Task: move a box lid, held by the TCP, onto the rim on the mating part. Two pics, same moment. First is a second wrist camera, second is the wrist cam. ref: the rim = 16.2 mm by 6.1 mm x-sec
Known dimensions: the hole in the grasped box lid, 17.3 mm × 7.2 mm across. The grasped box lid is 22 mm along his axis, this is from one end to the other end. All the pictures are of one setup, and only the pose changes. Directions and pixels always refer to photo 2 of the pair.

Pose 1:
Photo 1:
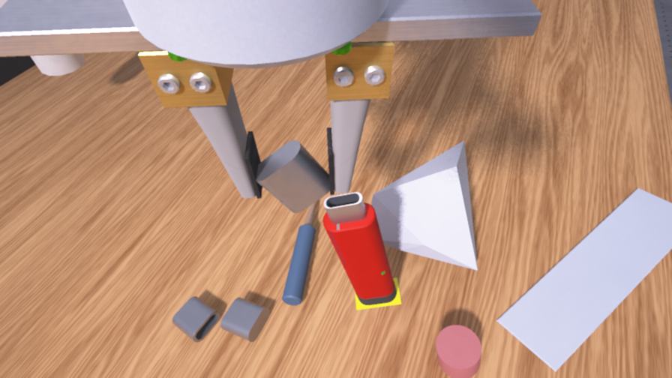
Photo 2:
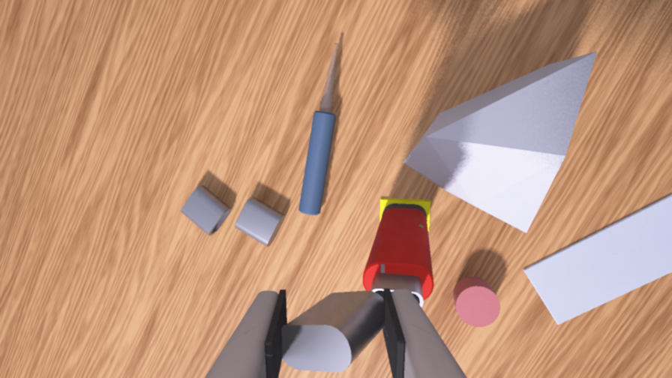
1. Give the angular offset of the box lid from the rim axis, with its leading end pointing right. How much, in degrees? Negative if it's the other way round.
19

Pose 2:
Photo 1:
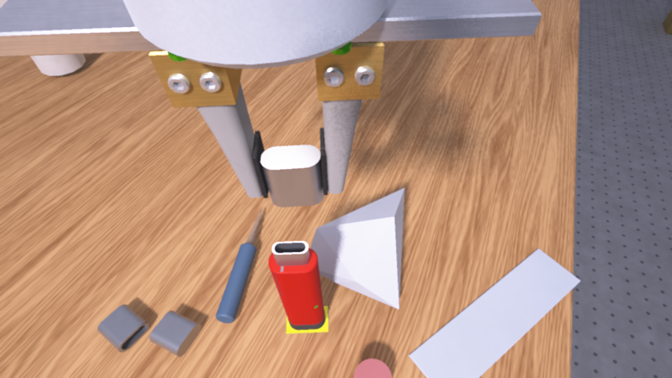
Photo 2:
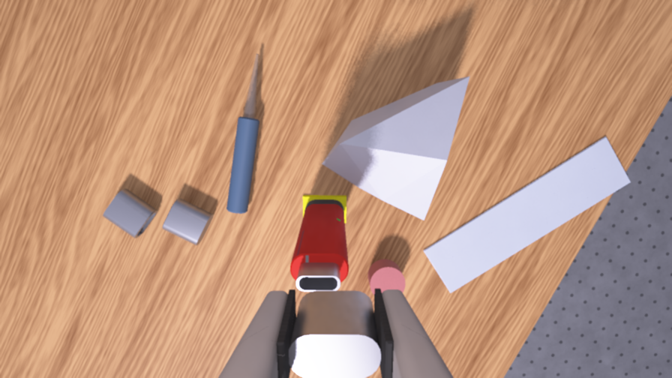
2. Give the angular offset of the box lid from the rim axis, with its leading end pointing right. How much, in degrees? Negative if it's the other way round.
1

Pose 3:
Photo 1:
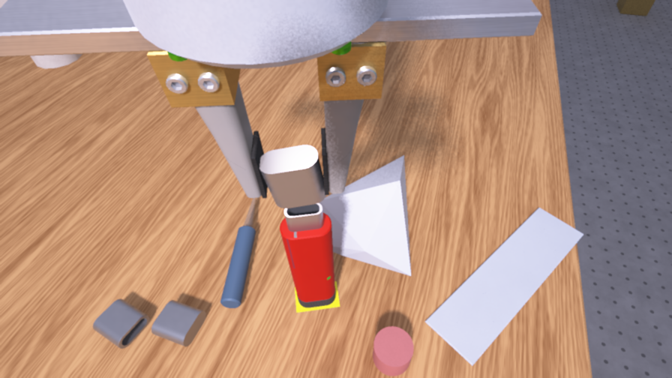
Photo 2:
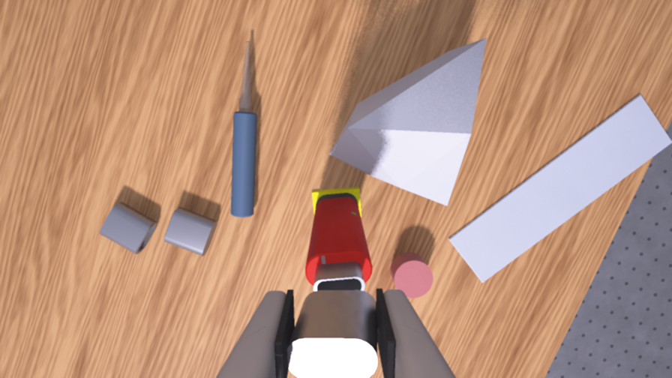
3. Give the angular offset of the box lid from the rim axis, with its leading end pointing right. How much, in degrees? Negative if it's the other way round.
6

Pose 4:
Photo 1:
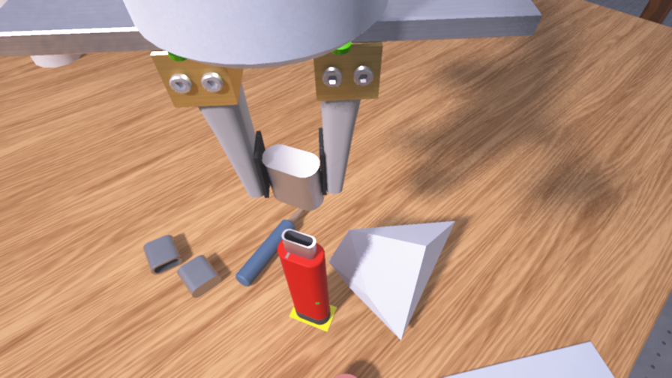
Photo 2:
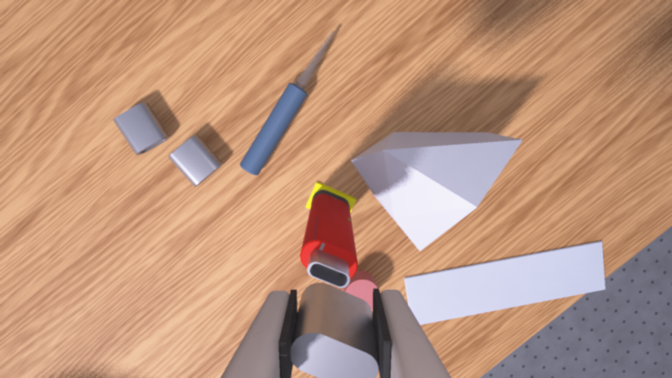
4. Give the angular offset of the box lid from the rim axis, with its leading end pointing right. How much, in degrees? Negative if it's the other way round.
2

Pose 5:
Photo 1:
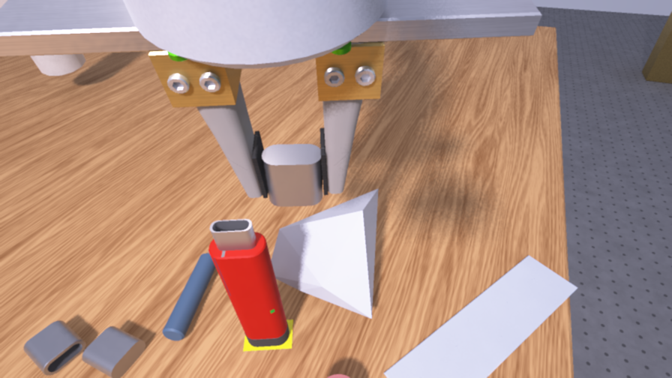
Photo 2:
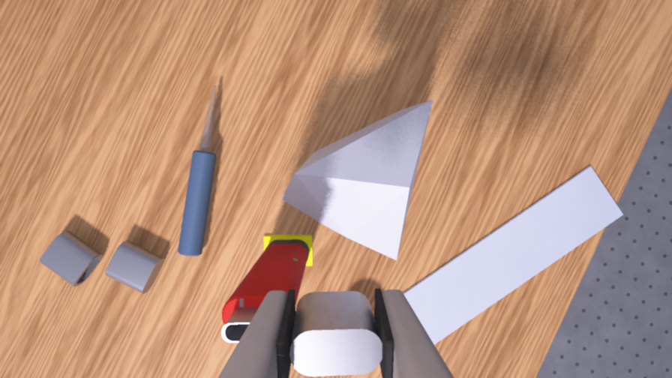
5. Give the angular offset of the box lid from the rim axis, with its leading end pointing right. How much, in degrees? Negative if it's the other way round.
-3
